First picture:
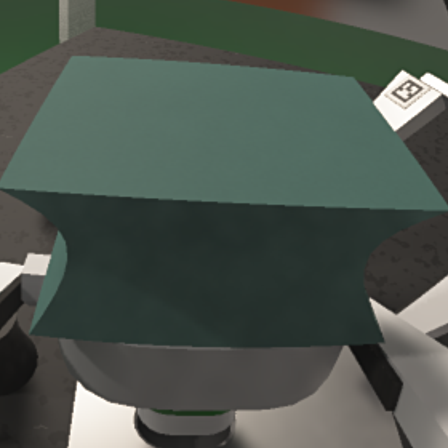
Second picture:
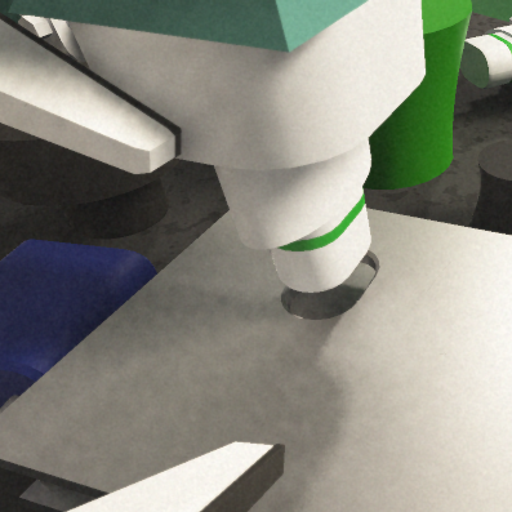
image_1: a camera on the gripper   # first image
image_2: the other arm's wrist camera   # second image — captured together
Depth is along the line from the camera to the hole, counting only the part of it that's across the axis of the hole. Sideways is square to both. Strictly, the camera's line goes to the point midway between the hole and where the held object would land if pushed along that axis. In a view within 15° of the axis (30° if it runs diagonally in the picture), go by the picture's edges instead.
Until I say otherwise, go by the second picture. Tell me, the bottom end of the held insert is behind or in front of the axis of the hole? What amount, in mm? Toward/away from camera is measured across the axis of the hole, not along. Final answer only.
0.0 mm
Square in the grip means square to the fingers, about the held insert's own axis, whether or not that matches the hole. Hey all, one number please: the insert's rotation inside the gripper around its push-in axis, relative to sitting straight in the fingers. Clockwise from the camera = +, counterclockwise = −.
-4°
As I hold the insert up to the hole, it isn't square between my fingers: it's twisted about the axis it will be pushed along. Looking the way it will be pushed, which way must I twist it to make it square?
Clockwise
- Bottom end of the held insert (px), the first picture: (186, 409)
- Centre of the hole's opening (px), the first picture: (184, 420)
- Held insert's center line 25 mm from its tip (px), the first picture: (193, 360)
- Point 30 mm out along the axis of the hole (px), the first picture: (192, 365)
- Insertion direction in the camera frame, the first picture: [-0.10, 0.85, 0.52]
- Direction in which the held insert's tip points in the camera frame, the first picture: [-0.10, 0.85, 0.52]
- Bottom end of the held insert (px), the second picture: (326, 257)
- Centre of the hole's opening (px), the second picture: (332, 279)
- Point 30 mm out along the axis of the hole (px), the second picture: (307, 177)
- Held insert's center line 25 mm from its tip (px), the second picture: (305, 168)
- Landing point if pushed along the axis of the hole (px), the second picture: (331, 279)
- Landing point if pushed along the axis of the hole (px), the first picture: (184, 420)
